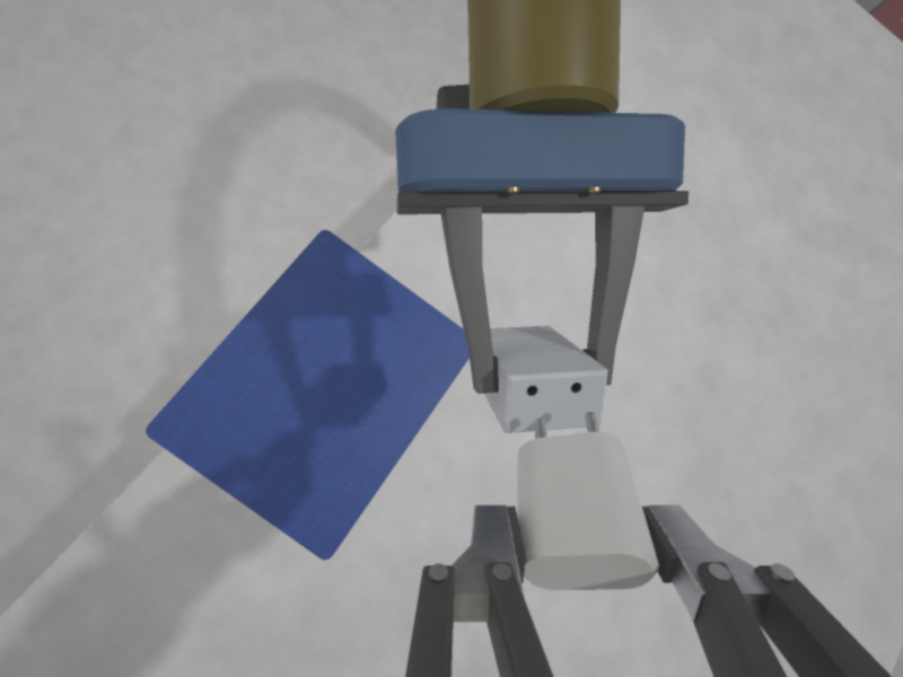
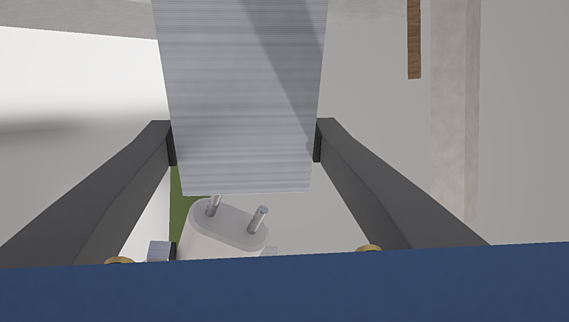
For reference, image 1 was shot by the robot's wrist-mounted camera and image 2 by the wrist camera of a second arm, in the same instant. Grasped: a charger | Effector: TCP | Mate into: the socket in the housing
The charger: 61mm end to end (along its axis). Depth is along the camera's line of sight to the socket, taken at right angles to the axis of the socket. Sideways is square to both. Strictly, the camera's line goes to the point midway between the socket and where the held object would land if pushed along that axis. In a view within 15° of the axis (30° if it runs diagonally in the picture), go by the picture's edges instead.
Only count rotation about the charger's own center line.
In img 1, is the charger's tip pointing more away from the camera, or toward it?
Away

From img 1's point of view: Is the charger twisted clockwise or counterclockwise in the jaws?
Counterclockwise

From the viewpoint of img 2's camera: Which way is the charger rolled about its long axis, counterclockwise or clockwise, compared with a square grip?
Clockwise
